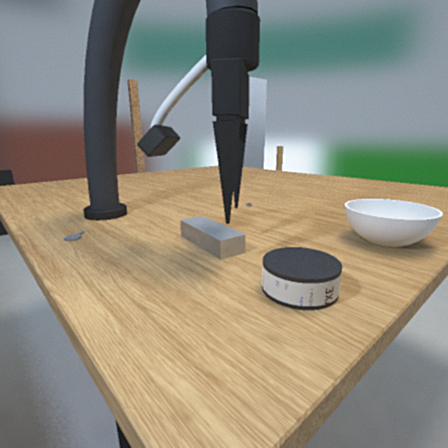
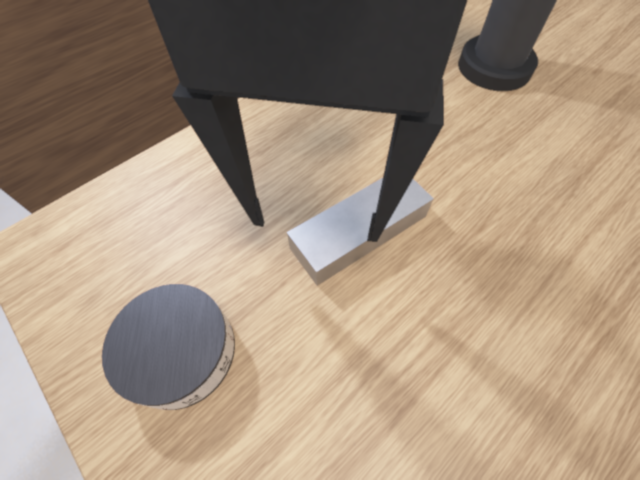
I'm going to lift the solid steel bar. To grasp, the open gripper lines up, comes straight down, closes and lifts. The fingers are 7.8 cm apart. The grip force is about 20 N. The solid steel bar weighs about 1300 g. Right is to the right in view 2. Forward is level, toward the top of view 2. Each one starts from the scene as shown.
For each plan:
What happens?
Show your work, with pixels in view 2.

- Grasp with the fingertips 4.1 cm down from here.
Open fingertips: [271, 250] and [362, 263]
Their height above the table: 1.8 cm
Way in: clear.
The fingers overlap it by 1.1 cm from their tips.
They meet a corner or a slope.
That's too steep for friction to hold.
Answer: It slips out as the fingers close.

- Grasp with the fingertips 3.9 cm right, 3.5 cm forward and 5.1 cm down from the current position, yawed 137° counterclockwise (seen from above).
Open fingertips: [332, 200] and [388, 257]
Their height above the table: 0.8 cm
Way in: clear.
The fingers overlap it by 2.1 cm from their tips.
Width at the pads: 4.4 cm
Once gripped, the pads press on it head-on.
Weight: about 1300 g
Center of mass: [360, 224], 0.1 cm horizontally from the middle of where it's gripped
The pads can hold that.
Answer: It's held firmly, and lifts cleanly.

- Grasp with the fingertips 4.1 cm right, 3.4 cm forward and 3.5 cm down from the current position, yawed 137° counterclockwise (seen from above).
Open fingertips: [334, 190] and [393, 249]
Their height above the table: 2.4 cm
Way in: clear.
The fingers overlap it by 0.6 cm from their tips.
Width at the pads: 4.4 cm
Once gripped, the pads press on it head-on.
Weight: about 1300 g
Center of mass: [360, 224], 0.1 cm horizontally from the middle of where it's gripped
The pads can hold that.
Answer: It's held firmly, and lifts cleanly.
